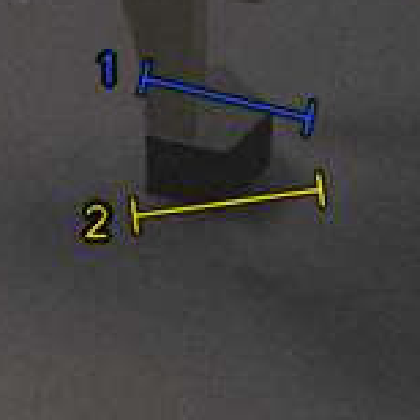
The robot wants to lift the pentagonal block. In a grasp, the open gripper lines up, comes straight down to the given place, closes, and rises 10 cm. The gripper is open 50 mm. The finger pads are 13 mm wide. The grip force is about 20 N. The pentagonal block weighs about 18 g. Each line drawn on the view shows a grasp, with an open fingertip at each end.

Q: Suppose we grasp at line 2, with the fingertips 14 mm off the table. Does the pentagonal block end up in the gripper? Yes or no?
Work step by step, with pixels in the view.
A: Open fingertips: (134, 215) and (320, 189)
Way in: clear.
Between the pads: nothing. They close 4 mm to the side of it.
Answer: No
